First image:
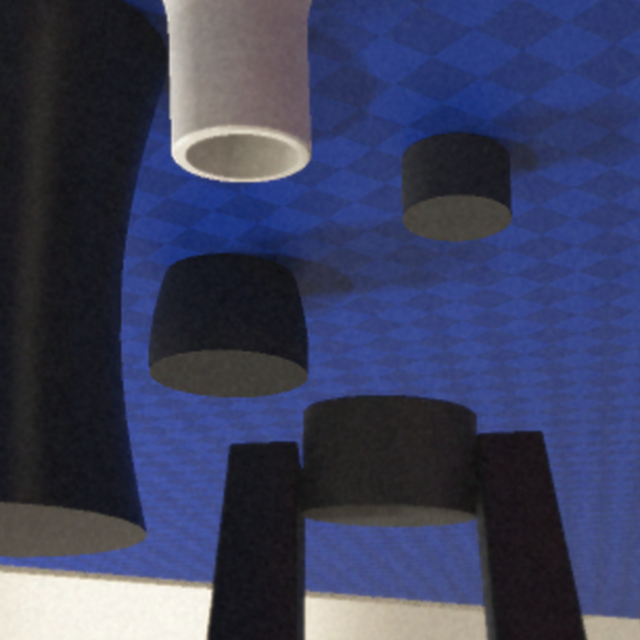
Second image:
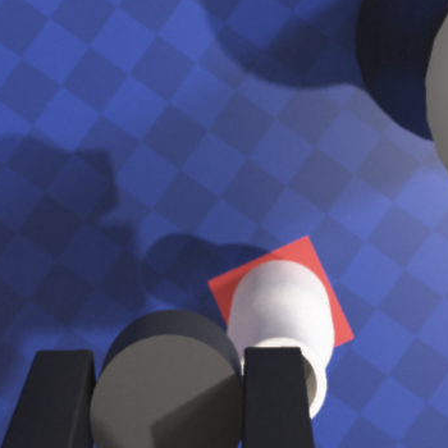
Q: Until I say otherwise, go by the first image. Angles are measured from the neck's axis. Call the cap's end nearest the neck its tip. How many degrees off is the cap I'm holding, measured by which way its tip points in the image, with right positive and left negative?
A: 4°

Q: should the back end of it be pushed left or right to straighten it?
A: right

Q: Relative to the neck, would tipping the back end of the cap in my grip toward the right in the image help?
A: Yes

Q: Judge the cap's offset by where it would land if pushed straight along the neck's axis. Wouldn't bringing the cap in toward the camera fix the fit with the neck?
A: Yes

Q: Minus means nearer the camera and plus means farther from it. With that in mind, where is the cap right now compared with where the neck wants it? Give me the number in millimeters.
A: +8.7 mm

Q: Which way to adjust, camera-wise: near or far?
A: Near.

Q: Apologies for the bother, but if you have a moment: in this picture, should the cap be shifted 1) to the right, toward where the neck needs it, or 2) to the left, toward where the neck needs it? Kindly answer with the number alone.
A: 2
